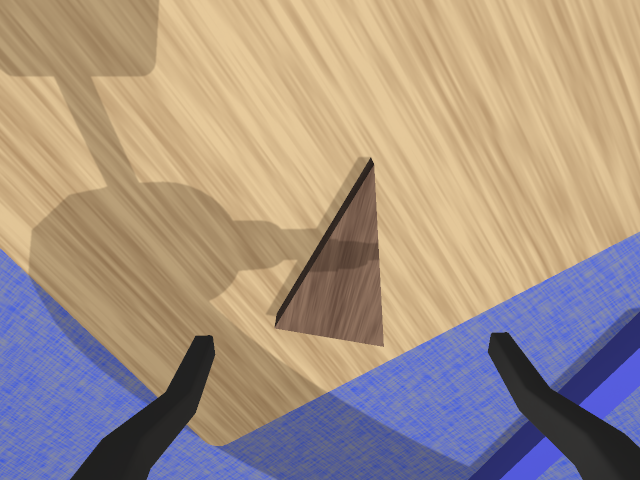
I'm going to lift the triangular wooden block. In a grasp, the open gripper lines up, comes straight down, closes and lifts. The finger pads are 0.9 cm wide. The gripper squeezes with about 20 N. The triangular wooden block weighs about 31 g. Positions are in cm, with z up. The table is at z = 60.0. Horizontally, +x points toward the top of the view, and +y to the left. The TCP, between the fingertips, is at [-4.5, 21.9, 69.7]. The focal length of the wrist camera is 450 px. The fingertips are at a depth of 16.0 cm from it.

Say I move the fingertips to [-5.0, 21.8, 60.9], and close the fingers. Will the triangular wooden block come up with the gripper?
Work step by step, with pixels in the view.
Open fingertips: [253, 251] and [434, 249]
Their height above the table: 0.9 cm
Way in: clear.
The fingers overlap it by 0.7 cm from their tips.
Width at the pads: 3.4 cm
Once gripped, the pads press on it about 15° from head-on.
Weight: about 31 g
Center of mass: [342, 279], 1.8 cm horizontally from the middle of where it's gripped
The pads can hold that.
Answer: Yes
